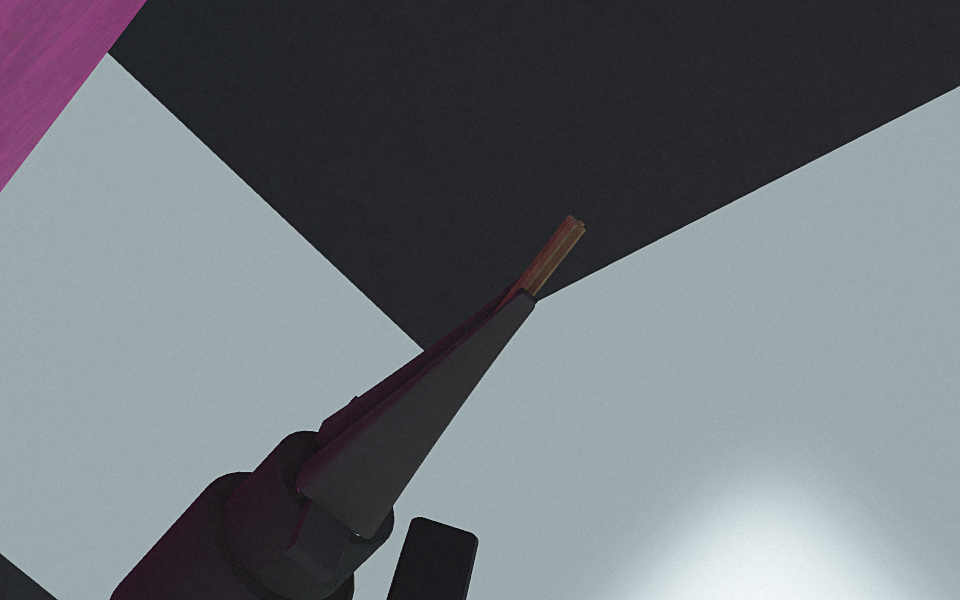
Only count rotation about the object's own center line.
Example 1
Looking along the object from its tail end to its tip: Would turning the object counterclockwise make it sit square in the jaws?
no
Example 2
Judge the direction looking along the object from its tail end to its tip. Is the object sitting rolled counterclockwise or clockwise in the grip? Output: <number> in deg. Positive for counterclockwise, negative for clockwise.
+31
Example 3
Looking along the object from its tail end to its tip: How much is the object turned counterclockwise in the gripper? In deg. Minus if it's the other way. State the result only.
+31
